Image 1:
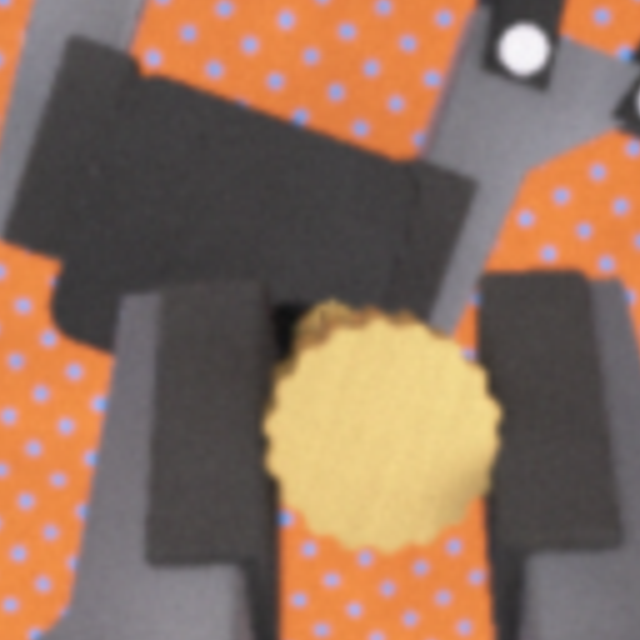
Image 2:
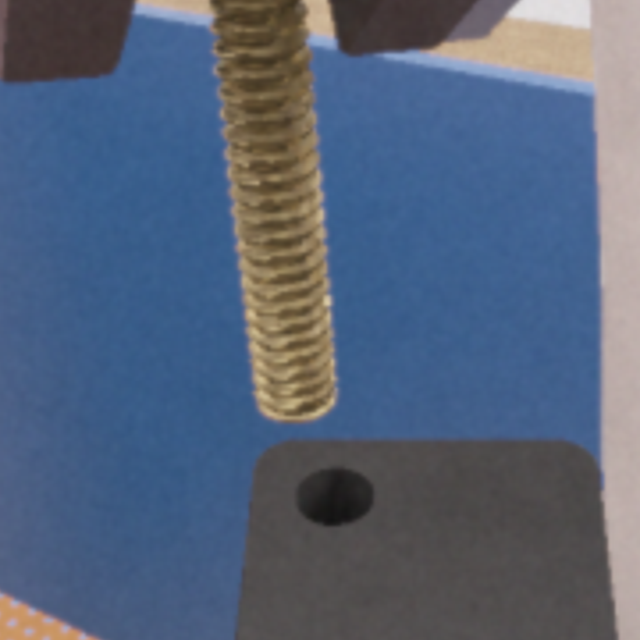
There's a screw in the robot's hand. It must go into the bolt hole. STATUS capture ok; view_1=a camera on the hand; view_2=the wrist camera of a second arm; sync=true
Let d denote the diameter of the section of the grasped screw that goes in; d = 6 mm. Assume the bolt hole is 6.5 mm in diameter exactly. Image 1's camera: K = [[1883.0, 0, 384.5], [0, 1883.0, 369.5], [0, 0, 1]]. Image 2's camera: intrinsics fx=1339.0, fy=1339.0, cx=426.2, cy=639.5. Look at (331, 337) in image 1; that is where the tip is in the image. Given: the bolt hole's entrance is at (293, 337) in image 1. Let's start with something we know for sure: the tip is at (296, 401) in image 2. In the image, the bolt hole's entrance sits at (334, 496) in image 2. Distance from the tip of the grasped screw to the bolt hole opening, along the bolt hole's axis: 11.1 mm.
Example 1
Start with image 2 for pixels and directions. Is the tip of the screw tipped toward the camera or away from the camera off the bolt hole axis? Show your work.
Tip at (296, 401)
20 mm back along its center line: (271, 138)
If it were straight, that would be at (271, 158)
The difference has a component of 21.9 px away from the camera
At about 9.16 px/mm, that's 21.9 / 9.16 = 2.4 mm
Its tail end leans asin(2.4 / 20) = 7° that way, so its tip points toward the camera
So: Toward
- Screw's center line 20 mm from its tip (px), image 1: (350, 373)
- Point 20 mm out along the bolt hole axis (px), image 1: (313, 342)
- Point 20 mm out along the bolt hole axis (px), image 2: (318, 294)
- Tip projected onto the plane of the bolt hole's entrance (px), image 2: (307, 505)
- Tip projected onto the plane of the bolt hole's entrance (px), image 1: (319, 334)
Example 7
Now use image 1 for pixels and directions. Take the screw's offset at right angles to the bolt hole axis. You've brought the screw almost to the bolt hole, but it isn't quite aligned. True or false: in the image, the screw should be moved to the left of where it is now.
True
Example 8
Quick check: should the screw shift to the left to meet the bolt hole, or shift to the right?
It should shift to the left.
